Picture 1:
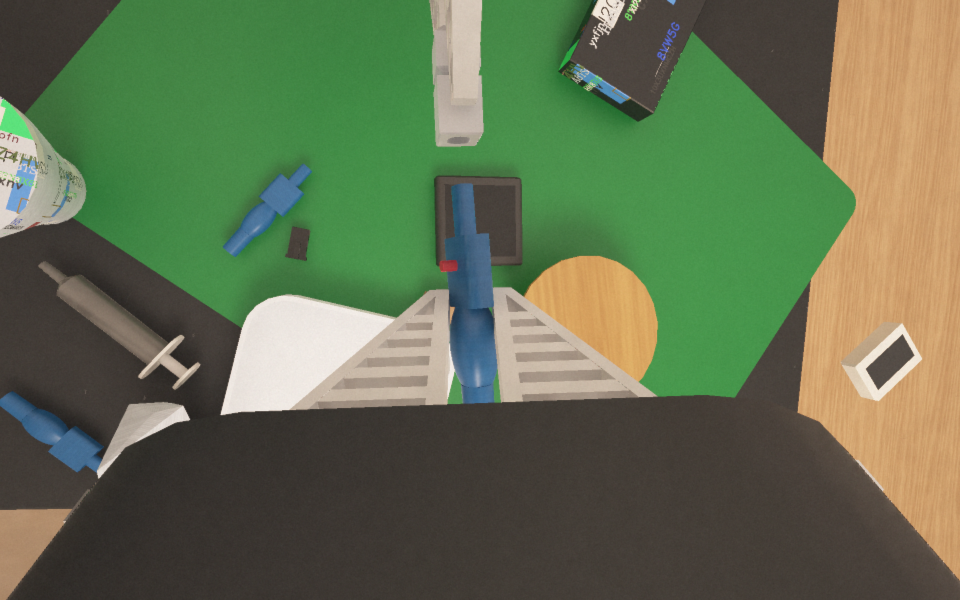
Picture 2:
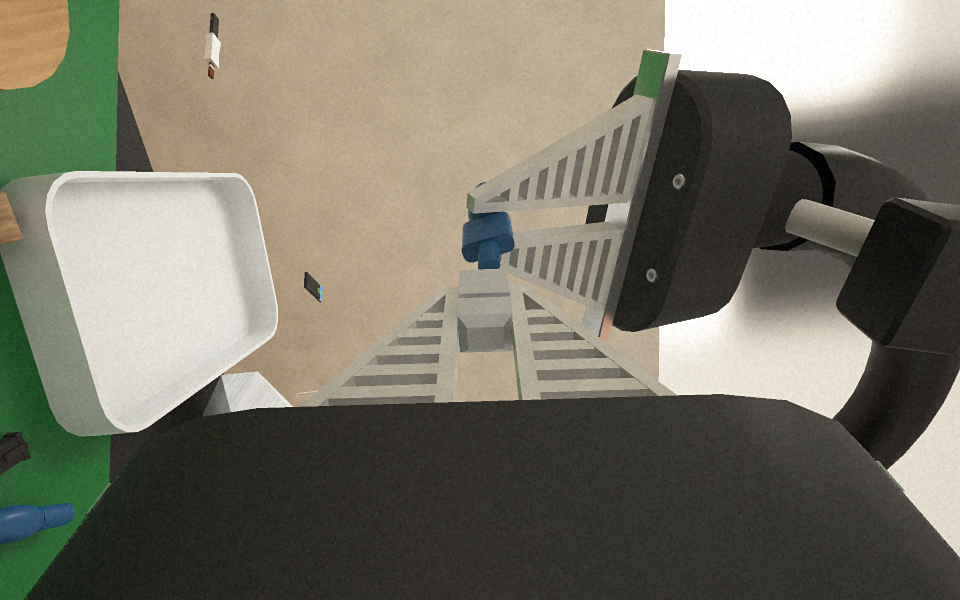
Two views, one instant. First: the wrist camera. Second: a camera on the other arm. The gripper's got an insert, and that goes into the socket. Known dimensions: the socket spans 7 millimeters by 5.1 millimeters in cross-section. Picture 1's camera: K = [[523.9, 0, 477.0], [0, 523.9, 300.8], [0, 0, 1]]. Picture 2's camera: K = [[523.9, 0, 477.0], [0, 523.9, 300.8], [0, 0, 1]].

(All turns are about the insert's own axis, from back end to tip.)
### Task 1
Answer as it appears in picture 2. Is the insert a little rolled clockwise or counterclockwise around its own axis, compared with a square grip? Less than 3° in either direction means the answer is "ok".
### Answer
Counterclockwise
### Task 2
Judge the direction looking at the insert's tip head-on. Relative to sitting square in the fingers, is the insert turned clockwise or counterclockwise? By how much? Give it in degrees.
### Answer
23.3° counterclockwise
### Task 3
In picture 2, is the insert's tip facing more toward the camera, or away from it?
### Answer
Toward
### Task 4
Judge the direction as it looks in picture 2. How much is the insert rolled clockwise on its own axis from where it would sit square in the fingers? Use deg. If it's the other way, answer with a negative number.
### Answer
-23.3
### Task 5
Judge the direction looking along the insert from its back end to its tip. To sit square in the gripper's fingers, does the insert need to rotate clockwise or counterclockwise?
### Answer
Counterclockwise
